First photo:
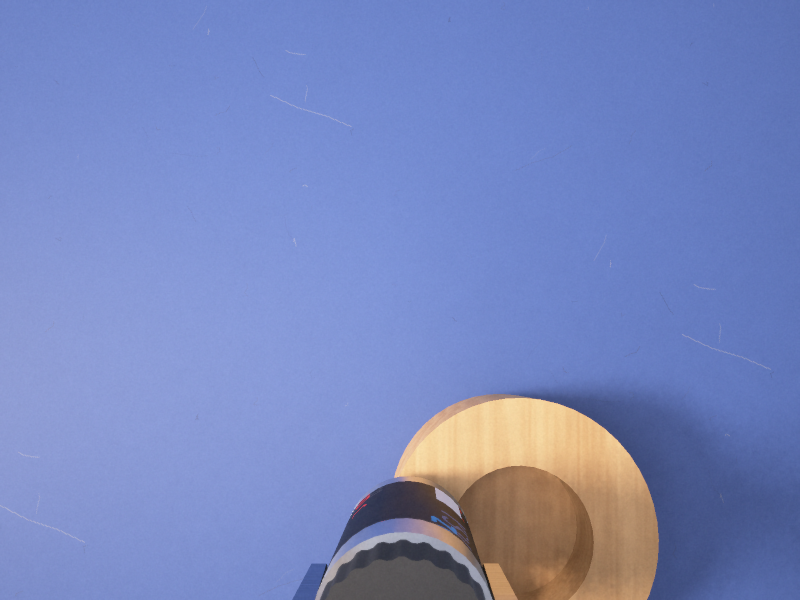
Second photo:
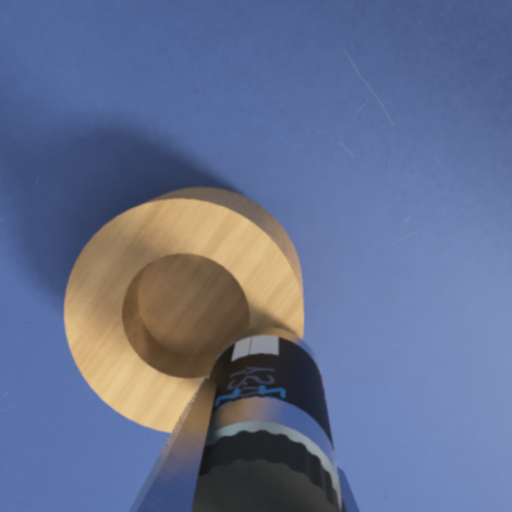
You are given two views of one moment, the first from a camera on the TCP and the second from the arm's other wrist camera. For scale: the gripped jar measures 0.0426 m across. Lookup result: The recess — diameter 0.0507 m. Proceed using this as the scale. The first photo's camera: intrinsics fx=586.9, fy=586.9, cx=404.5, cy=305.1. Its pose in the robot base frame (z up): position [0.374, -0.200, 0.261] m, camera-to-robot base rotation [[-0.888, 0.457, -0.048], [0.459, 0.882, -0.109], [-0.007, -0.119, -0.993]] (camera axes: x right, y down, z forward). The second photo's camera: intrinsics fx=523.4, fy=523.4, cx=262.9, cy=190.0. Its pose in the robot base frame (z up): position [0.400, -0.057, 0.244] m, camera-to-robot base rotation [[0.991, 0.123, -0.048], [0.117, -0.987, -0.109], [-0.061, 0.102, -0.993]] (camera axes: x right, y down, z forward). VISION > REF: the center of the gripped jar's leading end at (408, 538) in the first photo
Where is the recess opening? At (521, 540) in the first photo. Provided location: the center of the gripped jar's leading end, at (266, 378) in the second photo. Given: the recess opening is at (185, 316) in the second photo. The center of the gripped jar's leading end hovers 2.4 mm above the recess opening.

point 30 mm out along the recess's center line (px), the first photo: (540, 567)
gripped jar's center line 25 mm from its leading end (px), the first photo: (406, 562)
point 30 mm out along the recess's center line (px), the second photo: (166, 347)
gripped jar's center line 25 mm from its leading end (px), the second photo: (264, 411)
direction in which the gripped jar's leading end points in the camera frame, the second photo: [0.04, -0.09, 1.00]
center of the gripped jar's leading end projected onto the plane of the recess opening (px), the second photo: (266, 375)
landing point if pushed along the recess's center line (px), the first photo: (408, 536)

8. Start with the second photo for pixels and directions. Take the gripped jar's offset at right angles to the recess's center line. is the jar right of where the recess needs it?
yes

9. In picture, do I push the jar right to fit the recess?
No

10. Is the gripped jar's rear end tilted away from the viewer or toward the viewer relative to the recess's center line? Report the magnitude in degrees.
1° toward

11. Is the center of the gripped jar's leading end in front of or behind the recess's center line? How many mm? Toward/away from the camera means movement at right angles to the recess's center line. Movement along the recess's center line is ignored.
12 mm behind

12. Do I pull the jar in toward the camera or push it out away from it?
Pull it in toward the camera, 12 mm.

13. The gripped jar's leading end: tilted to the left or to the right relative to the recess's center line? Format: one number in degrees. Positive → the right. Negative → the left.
-1

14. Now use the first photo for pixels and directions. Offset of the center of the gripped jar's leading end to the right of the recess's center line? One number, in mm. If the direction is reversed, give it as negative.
-37

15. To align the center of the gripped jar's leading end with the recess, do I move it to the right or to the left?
right
